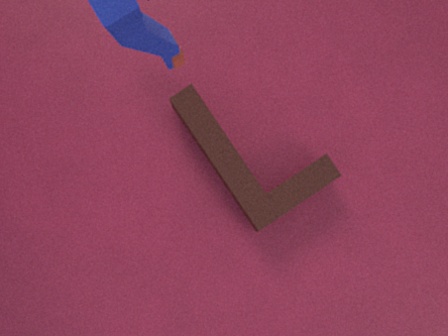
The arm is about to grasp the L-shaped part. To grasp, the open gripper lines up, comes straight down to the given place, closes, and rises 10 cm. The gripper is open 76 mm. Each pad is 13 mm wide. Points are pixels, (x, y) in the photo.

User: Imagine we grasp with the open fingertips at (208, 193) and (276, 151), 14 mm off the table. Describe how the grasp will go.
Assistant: It's held firmly, and lifts cleanly.
